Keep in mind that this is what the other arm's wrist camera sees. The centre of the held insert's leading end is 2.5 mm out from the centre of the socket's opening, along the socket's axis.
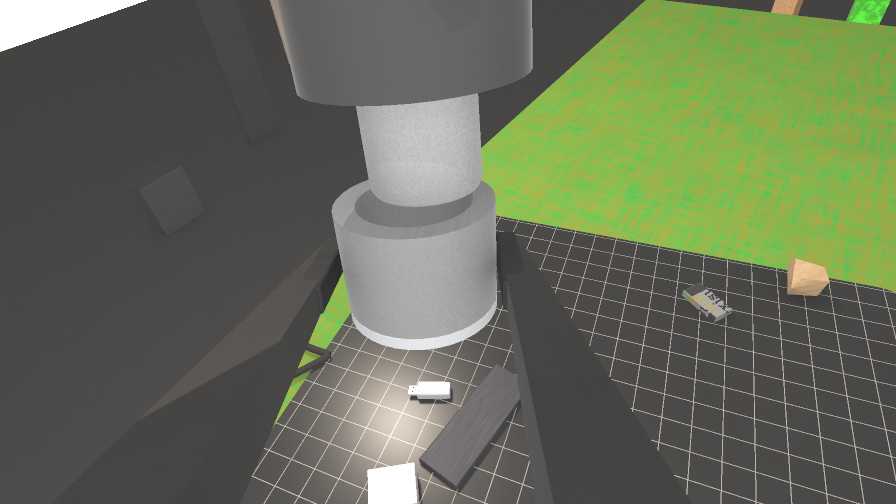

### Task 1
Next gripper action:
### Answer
Move the held insert 4 mm left and 4 mm towards the camera. Then guide it straight in.
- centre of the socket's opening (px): (413,199)
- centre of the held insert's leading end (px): (426,183)
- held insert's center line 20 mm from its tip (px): (418,111)
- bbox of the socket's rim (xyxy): [354, 177, 473, 227]
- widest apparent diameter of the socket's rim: 119 px
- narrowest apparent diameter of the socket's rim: 49 px
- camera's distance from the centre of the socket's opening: 14.0 cm
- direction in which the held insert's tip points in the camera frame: [0.09, 0.86, 0.50]
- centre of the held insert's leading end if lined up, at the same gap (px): (413,191)
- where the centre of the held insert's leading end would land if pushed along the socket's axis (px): (427,192)
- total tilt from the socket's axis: 2 deg
